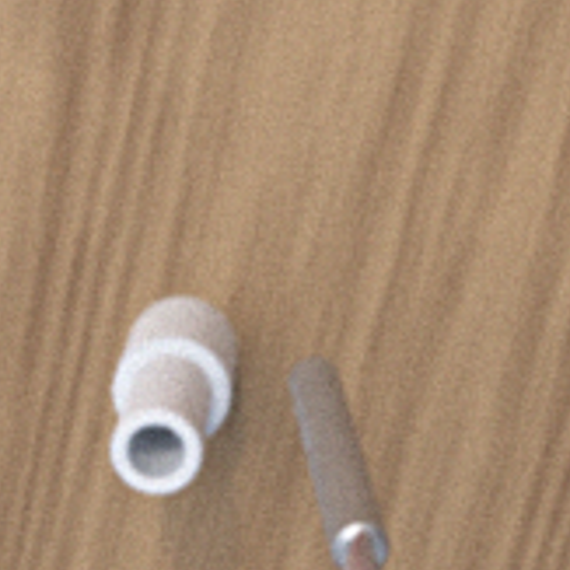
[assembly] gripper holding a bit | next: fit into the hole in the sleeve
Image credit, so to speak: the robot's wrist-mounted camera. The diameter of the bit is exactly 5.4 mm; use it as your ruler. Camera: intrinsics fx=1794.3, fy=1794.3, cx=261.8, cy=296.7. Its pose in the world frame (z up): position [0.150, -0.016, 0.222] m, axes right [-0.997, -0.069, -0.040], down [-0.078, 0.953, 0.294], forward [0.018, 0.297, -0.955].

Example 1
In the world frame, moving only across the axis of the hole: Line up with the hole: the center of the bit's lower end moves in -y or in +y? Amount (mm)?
+y, 12.5 mm
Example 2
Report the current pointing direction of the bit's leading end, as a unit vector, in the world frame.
[0.15, -0.15, -0.98]
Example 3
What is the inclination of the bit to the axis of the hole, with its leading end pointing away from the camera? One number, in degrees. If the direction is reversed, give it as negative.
-8
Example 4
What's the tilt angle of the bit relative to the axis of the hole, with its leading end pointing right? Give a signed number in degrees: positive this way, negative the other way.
-10
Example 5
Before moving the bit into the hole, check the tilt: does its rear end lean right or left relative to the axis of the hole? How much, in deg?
Right, 10 deg
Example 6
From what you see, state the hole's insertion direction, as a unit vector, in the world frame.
[0.00, 0.00, -1.00]
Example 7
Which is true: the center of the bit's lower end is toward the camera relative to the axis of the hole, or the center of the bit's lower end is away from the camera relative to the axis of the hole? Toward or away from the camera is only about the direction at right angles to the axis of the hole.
Toward
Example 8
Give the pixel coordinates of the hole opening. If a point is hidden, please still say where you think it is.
(156, 453)
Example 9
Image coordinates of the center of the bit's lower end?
(313, 376)
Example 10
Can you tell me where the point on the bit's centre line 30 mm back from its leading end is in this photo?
(356, 533)
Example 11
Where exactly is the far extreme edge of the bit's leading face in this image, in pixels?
(310, 394)
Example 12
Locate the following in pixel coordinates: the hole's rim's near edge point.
(160, 425)
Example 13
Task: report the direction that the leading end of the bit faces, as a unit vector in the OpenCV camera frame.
[-0.11, -0.44, 0.89]
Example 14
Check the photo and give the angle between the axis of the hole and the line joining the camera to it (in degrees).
23 deg
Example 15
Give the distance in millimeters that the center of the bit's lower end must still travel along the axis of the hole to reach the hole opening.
5.7 mm
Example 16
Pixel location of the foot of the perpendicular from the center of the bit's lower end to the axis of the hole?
(151, 472)
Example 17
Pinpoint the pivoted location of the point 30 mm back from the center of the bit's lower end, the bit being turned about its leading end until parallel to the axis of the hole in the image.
(309, 488)
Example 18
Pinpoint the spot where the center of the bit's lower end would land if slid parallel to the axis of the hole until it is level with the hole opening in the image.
(314, 359)
